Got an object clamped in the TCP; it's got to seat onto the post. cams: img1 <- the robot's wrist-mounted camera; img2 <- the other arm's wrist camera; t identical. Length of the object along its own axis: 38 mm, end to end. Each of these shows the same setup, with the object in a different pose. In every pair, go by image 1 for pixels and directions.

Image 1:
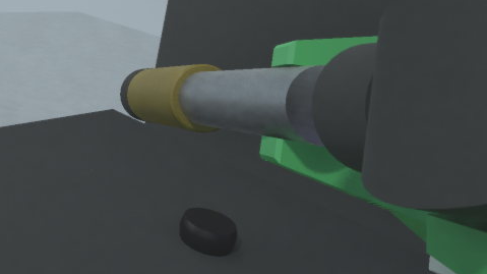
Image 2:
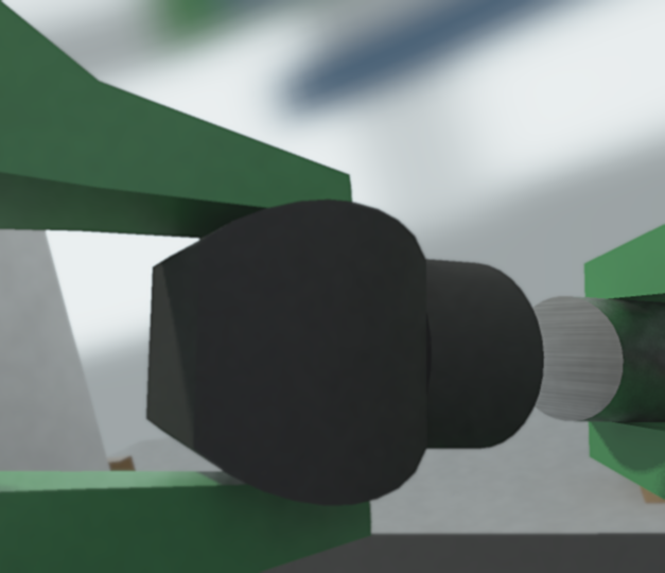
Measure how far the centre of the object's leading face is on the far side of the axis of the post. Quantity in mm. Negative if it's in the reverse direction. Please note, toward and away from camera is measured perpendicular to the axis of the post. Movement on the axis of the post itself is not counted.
0.0
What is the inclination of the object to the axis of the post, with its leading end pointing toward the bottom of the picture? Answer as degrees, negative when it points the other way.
0
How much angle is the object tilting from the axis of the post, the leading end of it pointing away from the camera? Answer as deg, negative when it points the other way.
0

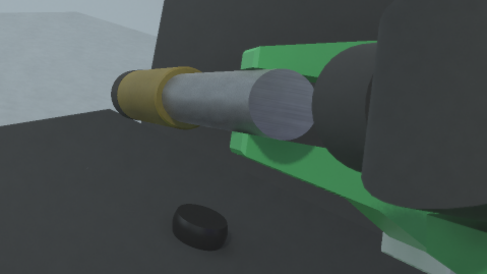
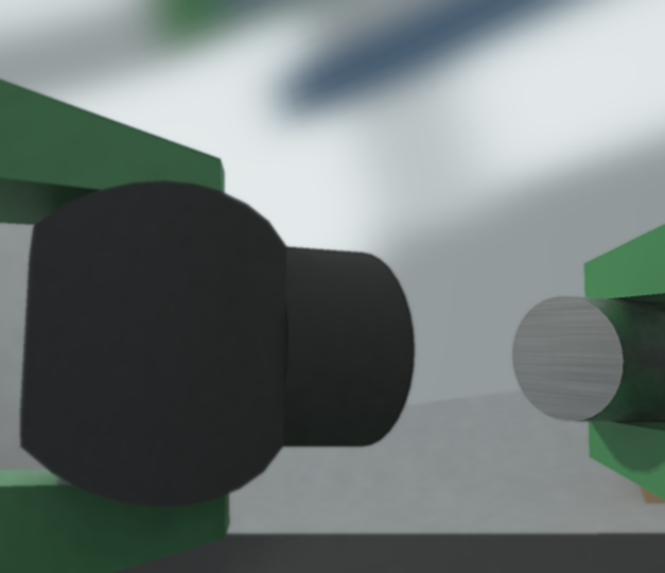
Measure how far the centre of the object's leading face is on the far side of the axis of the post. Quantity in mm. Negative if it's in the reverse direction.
-0.1
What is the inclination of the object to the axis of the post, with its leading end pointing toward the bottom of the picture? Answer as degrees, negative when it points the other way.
0
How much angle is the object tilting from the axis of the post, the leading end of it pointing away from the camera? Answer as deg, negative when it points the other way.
0

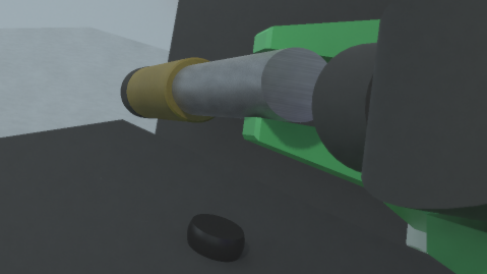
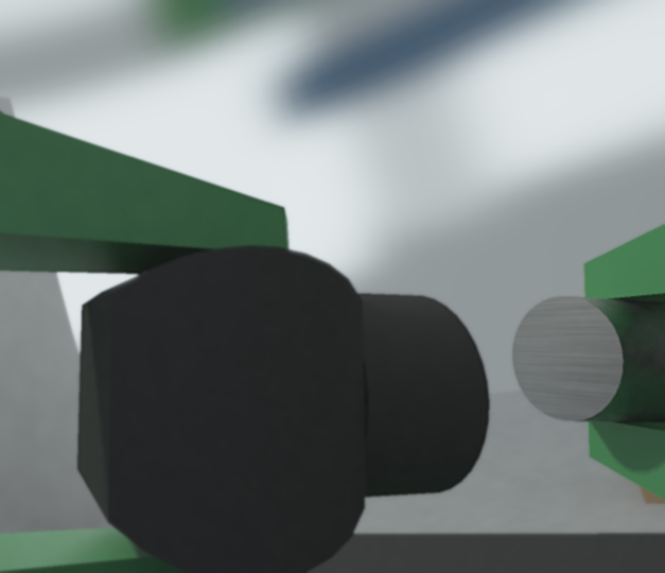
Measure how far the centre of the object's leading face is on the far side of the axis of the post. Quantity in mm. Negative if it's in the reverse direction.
0.7
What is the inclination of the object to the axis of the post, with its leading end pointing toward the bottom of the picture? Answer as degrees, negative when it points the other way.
-2
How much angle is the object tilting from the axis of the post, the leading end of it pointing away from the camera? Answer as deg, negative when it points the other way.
-1

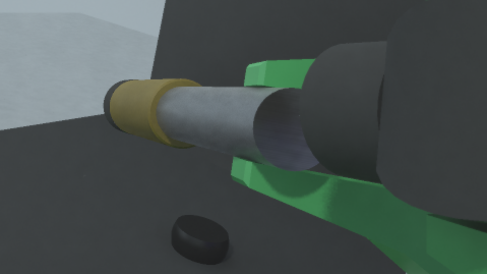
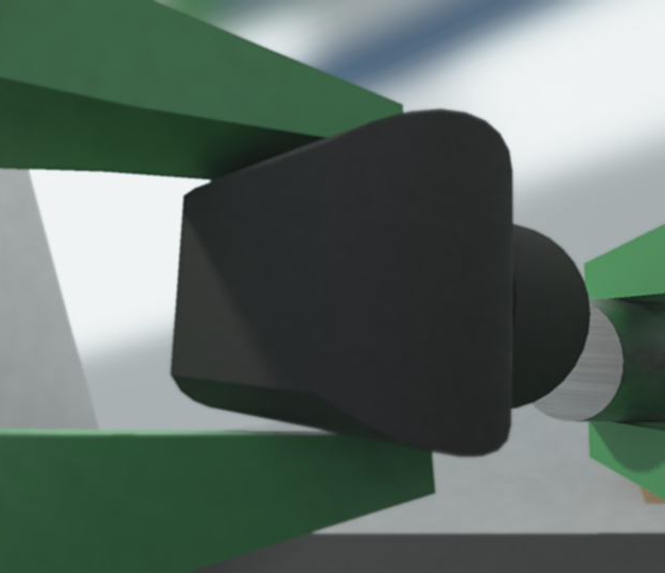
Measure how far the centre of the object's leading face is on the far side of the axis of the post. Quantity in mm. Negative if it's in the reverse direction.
2.2
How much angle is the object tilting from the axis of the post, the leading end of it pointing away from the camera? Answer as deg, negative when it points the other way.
-17

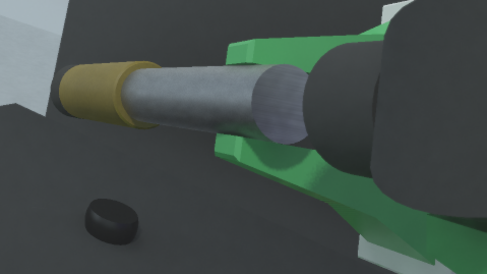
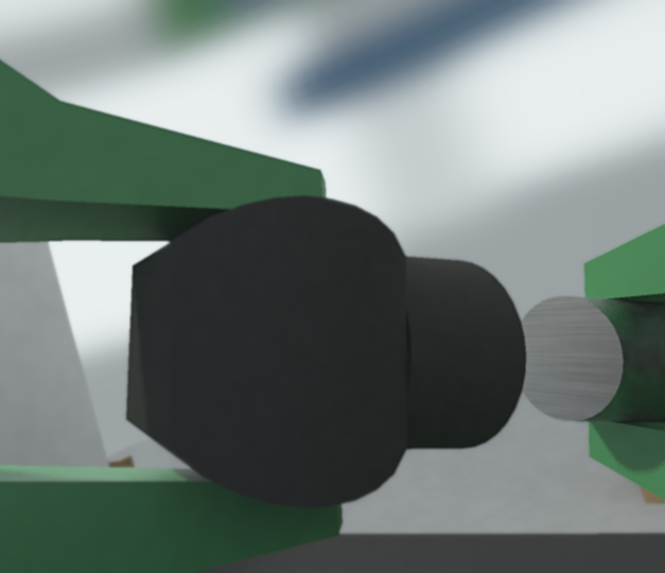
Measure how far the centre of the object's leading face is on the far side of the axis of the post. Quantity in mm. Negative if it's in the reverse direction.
0.4
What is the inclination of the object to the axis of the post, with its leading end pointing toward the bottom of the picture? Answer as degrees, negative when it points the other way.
0
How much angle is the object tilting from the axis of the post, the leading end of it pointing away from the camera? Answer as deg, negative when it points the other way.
0
